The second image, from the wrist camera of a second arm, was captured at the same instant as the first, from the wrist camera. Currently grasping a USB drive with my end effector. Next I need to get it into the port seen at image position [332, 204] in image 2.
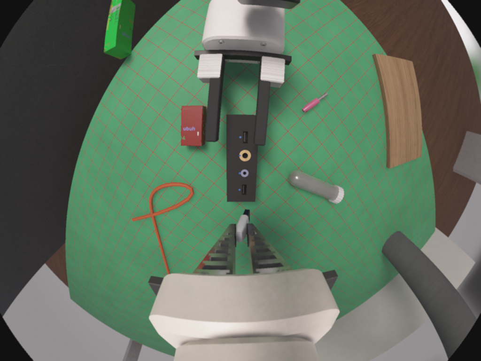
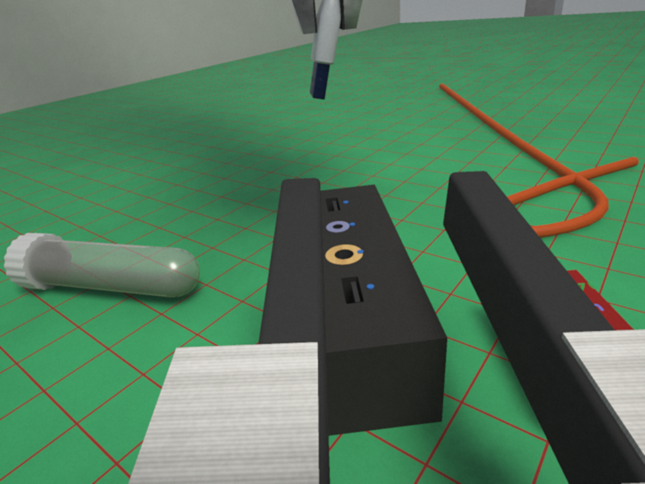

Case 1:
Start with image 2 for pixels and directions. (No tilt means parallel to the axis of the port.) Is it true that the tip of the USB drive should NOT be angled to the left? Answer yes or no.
yes

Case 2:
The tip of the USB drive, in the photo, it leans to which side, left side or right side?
left

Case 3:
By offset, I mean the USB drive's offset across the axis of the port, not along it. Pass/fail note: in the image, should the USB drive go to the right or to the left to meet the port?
To the right

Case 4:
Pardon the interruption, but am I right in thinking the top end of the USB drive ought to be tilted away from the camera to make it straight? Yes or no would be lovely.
No

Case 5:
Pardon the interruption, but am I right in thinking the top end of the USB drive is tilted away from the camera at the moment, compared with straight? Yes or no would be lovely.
Yes

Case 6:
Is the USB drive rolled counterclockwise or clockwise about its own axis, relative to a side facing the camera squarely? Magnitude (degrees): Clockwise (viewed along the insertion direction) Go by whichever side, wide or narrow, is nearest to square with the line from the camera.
counterclockwise, 7°

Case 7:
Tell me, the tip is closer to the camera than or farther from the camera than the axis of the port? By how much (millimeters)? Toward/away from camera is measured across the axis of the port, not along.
farther, 8.1 mm

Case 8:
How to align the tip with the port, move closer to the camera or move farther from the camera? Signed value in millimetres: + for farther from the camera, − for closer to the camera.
-8.1
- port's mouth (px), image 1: [244, 189]
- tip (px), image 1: [247, 214]
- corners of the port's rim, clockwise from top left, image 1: [242, 184], [246, 184], [246, 194], [241, 194]
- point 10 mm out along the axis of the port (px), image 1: [244, 193]
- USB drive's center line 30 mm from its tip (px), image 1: [239, 235]
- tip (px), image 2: [316, 96]
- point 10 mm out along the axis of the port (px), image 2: [330, 180]
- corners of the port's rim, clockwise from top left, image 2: [325, 198], [337, 197], [340, 210], [327, 211]
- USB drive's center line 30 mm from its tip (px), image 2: [330, 4]
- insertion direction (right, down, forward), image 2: [0.09, 0.86, 0.50]
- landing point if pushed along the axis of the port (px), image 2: [326, 196]
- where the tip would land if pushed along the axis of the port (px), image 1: [245, 196]

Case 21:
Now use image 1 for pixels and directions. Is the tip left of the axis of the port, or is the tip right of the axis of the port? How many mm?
right, 0.9 mm

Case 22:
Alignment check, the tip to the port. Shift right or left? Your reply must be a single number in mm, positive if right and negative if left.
-0.9
